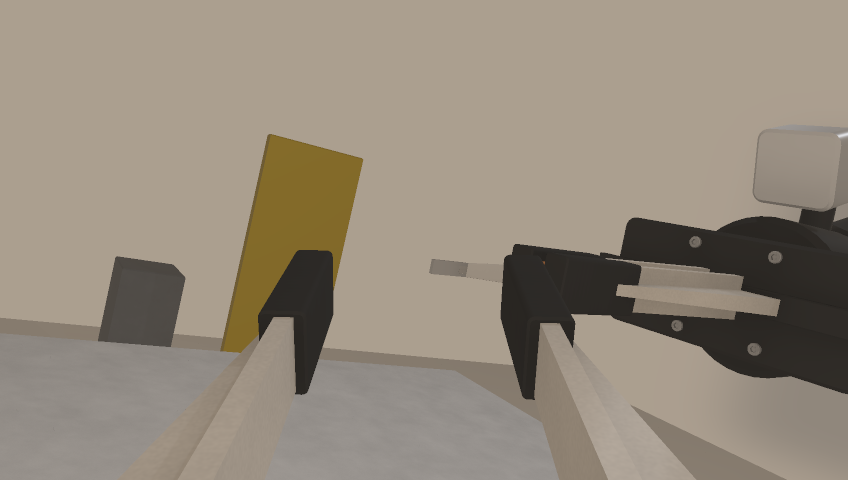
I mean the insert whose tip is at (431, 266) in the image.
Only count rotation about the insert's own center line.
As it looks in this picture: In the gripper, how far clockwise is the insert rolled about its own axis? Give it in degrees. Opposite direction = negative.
0
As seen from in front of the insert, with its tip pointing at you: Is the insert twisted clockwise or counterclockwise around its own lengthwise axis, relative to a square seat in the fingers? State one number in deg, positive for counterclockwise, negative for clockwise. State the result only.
0
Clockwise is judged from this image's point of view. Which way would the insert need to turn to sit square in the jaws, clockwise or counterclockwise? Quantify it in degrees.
0 degrees
